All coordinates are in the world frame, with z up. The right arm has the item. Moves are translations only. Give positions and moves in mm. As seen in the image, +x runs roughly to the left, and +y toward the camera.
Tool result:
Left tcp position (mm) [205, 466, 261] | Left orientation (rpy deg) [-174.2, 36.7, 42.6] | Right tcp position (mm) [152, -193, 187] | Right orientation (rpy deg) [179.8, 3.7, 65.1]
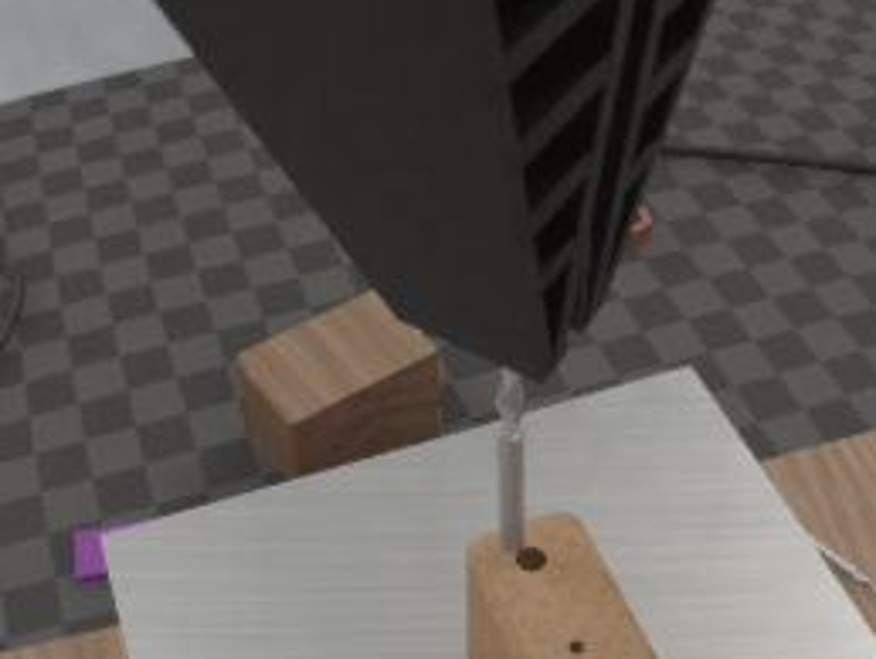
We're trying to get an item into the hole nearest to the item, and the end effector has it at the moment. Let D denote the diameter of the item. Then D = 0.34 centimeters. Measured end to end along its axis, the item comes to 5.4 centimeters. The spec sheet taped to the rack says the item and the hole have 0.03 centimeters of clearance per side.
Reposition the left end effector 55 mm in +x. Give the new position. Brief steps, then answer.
Now at [205, 466, 261]
Move by [55, 0, 0]
x: 205 + 55 = 260
y: 466 + 0 = 466
z: 261 + 0 = 261
Answer: [260, 466, 261]

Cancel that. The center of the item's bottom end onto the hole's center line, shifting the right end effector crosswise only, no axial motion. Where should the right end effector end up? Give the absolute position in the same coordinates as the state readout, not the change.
[149, -192, 187]

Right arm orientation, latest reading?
[179.8, 3.7, 65.1]
